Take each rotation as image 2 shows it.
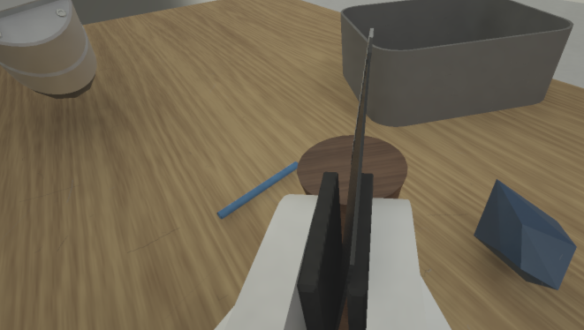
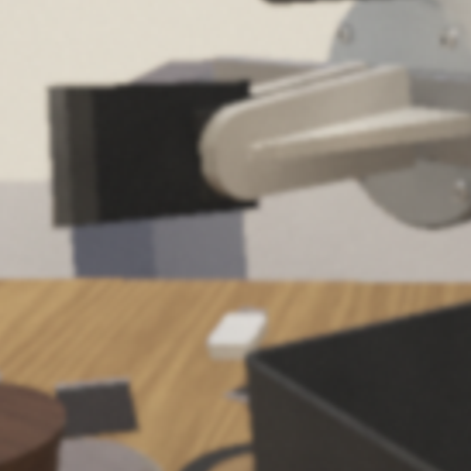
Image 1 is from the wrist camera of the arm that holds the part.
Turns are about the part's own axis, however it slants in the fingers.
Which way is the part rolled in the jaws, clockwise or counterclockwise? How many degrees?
Counterclockwise, 8 degrees
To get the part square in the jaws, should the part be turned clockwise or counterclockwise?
Clockwise
